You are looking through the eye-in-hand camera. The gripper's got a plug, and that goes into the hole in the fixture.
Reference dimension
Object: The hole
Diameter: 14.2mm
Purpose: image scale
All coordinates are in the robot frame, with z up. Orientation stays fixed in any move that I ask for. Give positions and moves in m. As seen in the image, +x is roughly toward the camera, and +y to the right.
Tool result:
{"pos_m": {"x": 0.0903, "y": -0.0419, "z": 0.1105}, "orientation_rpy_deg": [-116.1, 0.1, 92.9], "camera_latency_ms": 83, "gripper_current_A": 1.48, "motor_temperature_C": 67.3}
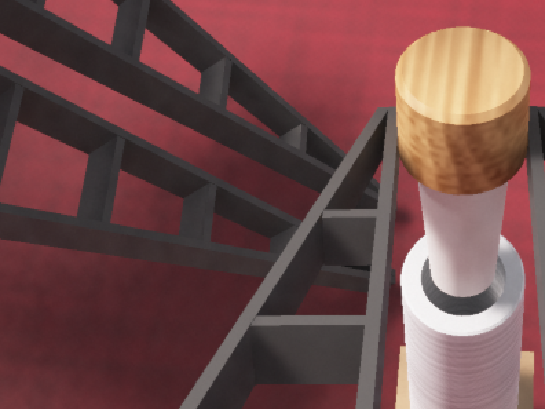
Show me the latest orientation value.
[-116.1, 0.1, 92.9]

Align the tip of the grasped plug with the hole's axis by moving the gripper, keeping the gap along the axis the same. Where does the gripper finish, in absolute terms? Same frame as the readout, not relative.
{"x": 0.0902, "y": -0.0419, "z": 0.1105}
